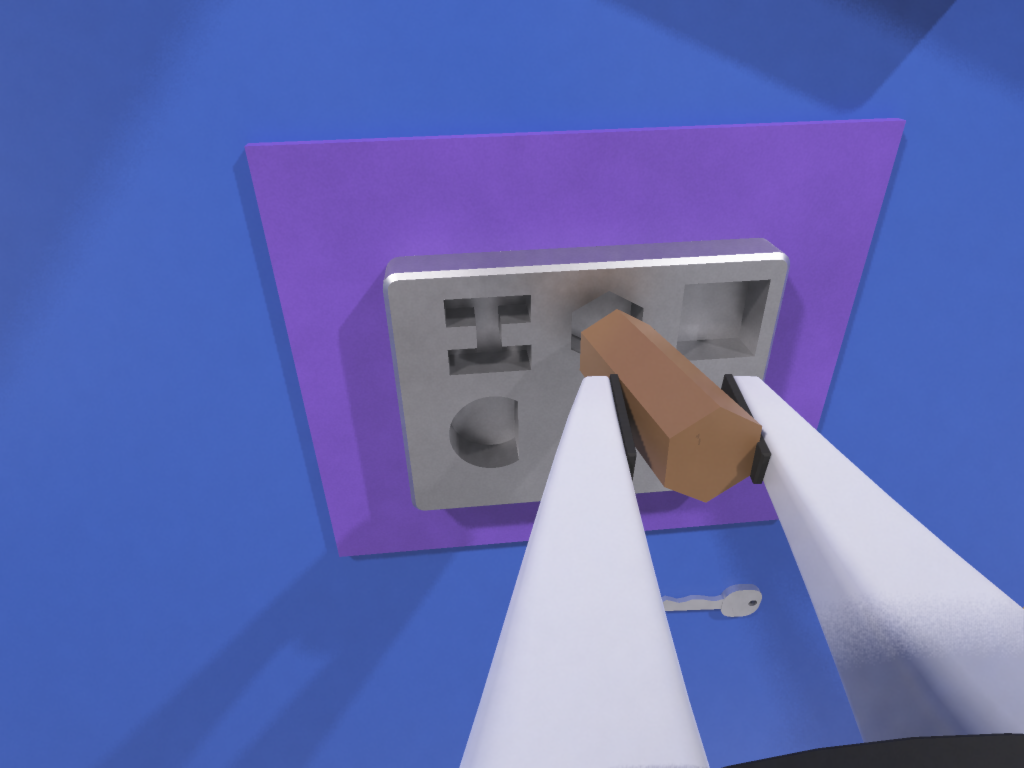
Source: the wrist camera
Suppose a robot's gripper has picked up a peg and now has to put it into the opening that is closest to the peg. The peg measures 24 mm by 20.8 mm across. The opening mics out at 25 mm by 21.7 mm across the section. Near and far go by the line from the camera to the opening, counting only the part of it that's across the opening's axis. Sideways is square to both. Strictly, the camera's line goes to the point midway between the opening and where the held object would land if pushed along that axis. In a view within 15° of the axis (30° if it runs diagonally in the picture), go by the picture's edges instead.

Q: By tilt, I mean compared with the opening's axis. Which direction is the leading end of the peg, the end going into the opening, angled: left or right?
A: left
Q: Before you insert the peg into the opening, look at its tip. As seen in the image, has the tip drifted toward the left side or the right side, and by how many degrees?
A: The left side, 8 degrees
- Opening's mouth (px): [606, 329]
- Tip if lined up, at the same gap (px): [614, 345]
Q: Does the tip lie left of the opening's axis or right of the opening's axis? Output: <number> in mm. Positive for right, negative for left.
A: -0.4
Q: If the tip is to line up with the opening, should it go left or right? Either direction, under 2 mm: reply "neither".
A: neither
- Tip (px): [614, 347]
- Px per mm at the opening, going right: 3.3
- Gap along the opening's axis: 10.3 mm
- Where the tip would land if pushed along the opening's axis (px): [606, 331]
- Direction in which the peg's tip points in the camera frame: [-0.21, -0.44, 0.87]
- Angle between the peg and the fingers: 15°
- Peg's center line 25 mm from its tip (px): [649, 386]
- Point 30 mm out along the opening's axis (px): [632, 380]
